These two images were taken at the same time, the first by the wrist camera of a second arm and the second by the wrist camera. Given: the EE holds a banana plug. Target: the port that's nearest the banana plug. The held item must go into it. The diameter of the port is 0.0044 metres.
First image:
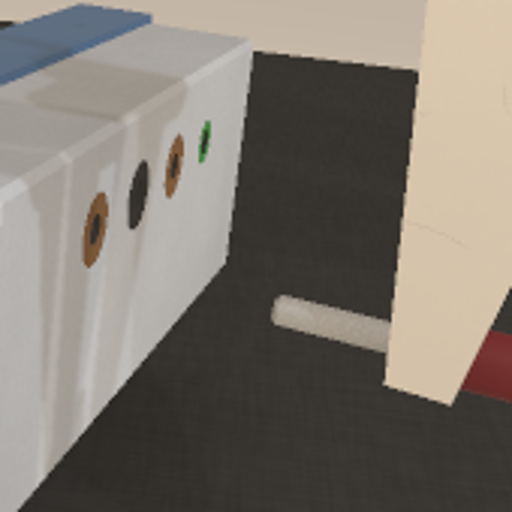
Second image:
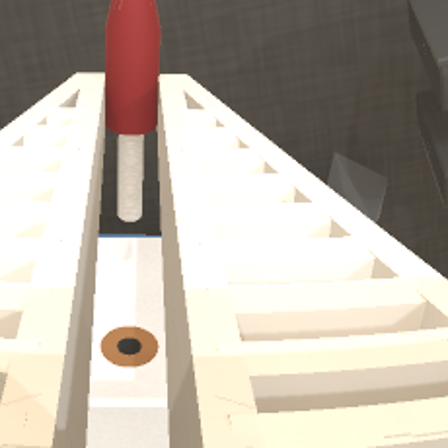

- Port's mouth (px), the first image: [95, 229]
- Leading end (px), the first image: [274, 308]
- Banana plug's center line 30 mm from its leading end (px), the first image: [502, 366]
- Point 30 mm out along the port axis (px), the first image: [315, 271]
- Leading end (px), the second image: [129, 217]
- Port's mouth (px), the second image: [129, 346]
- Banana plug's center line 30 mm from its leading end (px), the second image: [132, 52]
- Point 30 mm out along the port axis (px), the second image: [131, 218]
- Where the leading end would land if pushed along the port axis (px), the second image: [128, 322]
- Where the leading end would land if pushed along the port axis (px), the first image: [91, 272]
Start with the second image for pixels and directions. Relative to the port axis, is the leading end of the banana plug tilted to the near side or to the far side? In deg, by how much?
Near side, 3.3°
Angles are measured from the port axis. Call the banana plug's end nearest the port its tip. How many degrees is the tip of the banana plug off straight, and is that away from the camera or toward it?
3.3°, toward the camera
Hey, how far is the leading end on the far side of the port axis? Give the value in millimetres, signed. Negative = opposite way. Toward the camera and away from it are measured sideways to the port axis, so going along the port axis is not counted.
6.2
